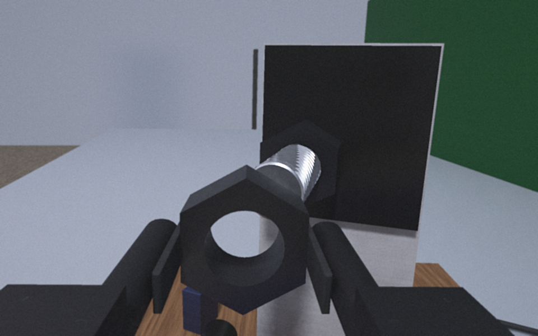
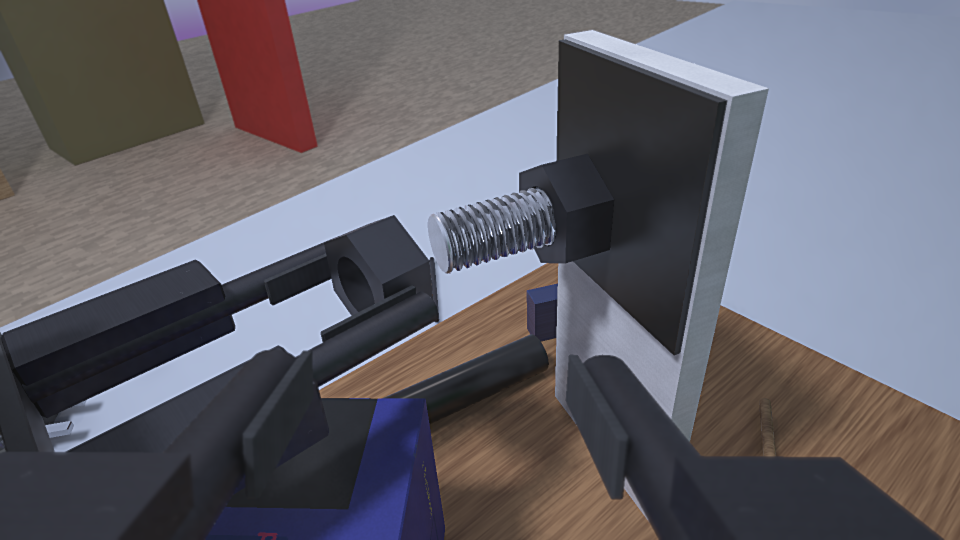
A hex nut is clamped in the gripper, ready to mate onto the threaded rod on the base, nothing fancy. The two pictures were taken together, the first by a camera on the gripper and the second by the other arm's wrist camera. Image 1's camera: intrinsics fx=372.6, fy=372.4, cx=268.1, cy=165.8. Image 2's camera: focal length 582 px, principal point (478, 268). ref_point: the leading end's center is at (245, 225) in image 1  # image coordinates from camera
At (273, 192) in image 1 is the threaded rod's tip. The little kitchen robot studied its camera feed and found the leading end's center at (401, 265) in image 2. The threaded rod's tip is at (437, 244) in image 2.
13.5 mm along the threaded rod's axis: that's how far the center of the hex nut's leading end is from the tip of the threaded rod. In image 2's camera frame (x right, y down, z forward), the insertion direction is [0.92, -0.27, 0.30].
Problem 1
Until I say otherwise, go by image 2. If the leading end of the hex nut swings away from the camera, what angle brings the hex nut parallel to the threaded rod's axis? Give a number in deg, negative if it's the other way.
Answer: -17

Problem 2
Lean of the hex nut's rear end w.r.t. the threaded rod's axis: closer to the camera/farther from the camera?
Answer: closer

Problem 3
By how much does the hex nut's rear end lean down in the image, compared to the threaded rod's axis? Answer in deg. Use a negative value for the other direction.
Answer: +9

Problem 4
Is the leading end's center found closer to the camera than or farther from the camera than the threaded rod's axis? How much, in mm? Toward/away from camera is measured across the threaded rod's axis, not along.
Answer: farther, 10.3 mm

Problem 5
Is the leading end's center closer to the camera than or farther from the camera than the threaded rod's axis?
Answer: farther
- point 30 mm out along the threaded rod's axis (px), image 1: (247, 219)
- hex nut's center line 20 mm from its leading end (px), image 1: (244, 248)
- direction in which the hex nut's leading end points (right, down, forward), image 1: [-0.05, -0.20, 0.98]
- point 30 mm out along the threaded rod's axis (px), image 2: (359, 265)
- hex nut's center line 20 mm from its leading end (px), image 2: (356, 287)
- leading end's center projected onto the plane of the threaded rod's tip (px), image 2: (434, 256)
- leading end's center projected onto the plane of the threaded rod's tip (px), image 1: (256, 212)
